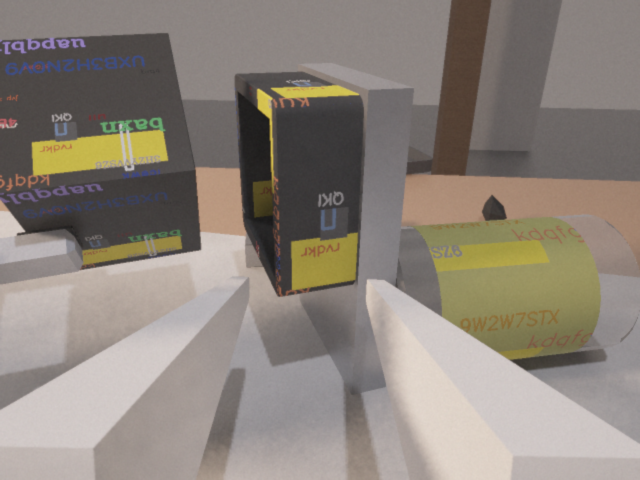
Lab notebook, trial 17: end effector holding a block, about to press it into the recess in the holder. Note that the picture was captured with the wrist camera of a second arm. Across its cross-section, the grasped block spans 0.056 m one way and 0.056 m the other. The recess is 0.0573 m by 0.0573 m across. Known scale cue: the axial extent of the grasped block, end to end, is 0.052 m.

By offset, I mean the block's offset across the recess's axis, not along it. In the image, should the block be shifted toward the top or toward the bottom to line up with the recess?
Toward the bottom
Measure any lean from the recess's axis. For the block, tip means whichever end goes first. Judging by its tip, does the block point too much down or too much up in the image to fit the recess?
up
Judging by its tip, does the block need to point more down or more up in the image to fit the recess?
down
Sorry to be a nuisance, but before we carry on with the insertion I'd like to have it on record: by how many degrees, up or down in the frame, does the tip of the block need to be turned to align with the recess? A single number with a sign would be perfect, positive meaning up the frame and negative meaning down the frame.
-2°
